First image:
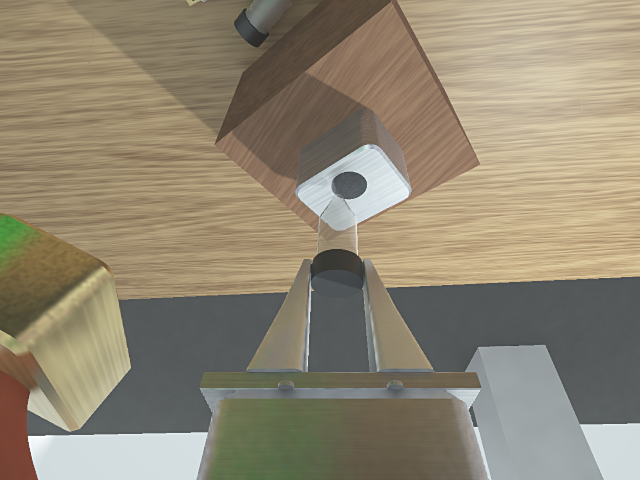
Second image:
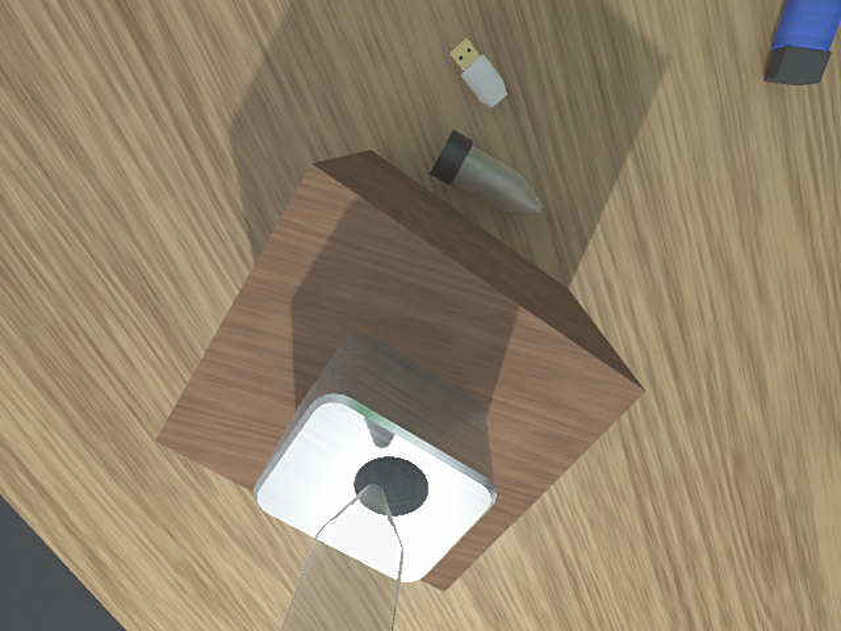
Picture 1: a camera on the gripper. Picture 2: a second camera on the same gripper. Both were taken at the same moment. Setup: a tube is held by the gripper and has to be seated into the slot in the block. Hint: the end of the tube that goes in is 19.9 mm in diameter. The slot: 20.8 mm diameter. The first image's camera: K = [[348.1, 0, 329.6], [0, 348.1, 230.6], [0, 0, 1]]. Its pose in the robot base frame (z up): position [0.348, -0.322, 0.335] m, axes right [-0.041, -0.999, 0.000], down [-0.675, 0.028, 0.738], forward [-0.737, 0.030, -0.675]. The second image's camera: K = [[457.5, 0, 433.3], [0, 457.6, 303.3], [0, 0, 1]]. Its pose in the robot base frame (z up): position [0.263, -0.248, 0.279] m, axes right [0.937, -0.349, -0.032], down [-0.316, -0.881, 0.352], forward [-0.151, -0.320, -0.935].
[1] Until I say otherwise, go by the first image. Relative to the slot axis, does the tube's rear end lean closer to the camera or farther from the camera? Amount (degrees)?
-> Farther, 1°
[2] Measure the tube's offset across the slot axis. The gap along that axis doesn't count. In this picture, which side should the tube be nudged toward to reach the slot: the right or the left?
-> It should be nudged toward the right.
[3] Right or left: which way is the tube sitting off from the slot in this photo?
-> left
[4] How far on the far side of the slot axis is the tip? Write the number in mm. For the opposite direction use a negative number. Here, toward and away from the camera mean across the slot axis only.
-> 1
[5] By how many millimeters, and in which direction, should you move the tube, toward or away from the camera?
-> 1 mm toward the camera
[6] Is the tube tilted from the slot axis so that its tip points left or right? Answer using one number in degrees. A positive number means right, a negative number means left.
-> 1
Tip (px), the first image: (338, 197)
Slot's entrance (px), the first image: (349, 185)
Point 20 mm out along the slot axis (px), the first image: (350, 210)
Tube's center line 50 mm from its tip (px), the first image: (337, 270)
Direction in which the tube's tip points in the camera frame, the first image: [0.02, -0.75, 0.66]
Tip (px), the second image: (373, 492)
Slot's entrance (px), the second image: (391, 487)
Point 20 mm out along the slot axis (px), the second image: (381, 549)
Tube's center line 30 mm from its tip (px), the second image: (344, 605)
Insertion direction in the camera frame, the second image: [0.03, -0.35, 0.94]
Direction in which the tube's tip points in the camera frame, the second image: [0.06, -0.34, 0.94]
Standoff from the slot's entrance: 8 mm
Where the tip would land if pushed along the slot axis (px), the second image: (378, 470)
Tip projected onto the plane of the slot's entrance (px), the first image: (337, 187)
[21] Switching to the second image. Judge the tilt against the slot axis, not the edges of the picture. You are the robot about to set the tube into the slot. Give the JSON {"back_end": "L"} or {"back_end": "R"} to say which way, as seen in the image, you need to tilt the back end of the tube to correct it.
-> {"back_end": "R"}
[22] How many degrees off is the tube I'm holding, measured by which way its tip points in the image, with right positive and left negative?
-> 2°
